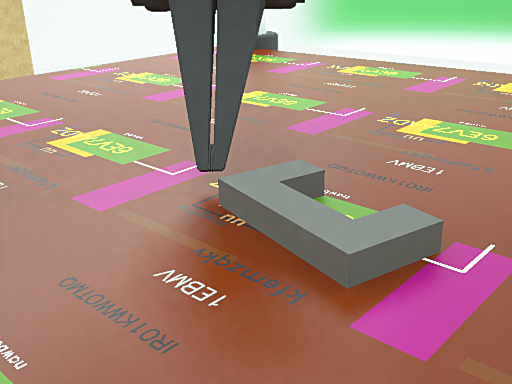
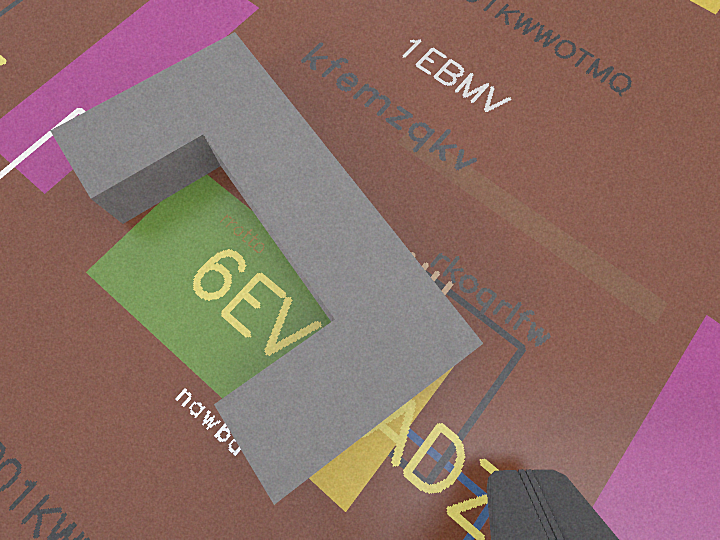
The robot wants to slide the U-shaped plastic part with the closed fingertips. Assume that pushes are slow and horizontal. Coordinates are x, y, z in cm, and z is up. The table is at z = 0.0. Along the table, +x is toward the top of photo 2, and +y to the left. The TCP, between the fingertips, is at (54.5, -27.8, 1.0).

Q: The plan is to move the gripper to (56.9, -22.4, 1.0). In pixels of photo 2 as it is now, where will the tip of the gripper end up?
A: (270, 355)

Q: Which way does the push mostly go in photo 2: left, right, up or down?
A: left

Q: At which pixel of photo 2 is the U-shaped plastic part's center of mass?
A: (276, 229)

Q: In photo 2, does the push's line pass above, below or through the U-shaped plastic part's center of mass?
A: Below it

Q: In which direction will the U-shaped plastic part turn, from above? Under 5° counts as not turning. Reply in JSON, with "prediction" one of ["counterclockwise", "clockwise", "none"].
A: {"prediction": "clockwise"}

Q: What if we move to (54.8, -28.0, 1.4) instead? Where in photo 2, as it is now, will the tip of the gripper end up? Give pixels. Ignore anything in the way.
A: (536, 462)
